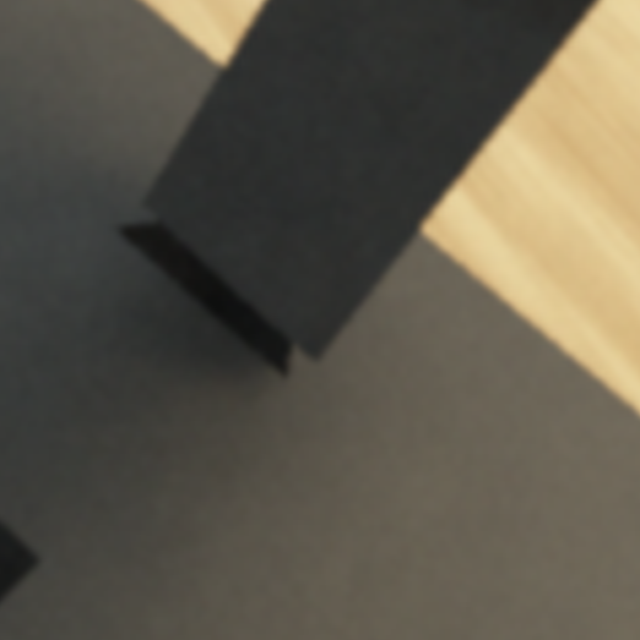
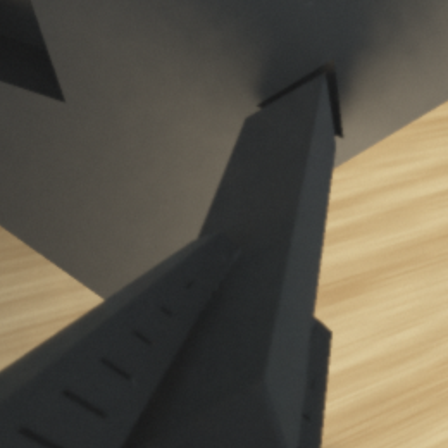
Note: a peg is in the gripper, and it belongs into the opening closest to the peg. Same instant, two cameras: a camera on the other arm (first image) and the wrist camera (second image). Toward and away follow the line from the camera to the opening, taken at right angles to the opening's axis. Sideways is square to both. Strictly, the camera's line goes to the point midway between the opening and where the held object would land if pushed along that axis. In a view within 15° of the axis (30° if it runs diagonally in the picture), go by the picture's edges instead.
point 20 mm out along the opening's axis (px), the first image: [300, 150]
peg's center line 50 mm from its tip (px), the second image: [263, 280]
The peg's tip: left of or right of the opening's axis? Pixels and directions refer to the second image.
left
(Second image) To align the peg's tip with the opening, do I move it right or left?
right
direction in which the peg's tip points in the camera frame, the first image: [-0.40, 0.63, 0.66]
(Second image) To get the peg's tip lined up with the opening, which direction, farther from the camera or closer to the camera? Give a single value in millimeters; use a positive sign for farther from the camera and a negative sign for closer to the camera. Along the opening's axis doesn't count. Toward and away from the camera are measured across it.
-1.3
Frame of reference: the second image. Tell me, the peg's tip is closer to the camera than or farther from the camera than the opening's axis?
farther
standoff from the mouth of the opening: 4.0 mm
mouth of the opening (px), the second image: [311, 101]
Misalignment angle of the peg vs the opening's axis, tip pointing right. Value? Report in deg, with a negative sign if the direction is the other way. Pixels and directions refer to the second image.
-5.5
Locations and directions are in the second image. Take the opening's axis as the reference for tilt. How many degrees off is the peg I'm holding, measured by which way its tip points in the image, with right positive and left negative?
-5.5°
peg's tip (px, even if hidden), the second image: [303, 111]
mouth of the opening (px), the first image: [238, 265]
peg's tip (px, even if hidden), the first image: [261, 255]
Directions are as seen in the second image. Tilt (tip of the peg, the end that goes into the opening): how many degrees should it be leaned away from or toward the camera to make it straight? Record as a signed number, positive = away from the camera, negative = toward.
6.4°
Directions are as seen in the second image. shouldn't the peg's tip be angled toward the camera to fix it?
no
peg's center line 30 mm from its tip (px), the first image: [399, 55]
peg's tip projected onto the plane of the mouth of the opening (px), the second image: [306, 105]
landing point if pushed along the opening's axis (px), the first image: [250, 276]
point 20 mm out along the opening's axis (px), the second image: [295, 141]
